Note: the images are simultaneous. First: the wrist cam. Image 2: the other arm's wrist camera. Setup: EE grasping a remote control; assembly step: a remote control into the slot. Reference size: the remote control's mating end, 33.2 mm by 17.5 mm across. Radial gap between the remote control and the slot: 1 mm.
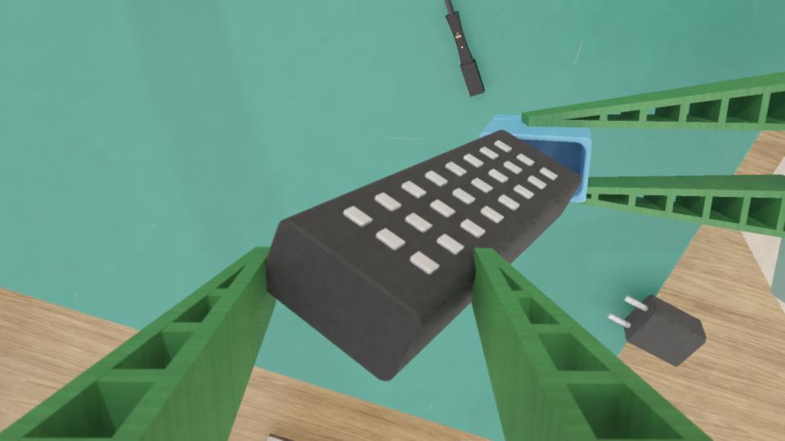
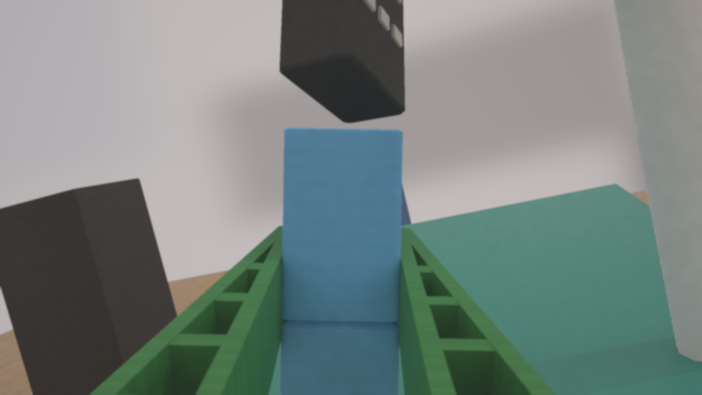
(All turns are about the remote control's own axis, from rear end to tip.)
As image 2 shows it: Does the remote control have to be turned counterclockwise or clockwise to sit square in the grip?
clockwise
